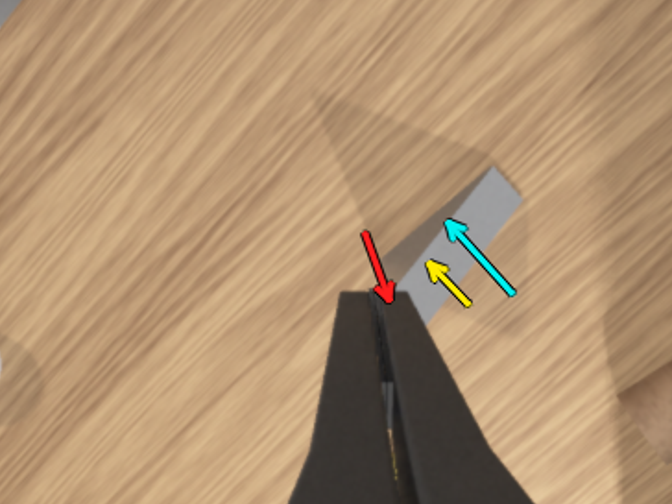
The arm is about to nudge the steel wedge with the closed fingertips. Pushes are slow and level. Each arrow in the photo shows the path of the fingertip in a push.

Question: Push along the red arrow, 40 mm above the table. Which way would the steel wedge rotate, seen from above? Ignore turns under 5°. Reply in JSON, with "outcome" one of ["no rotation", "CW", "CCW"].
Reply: {"outcome": "CCW"}
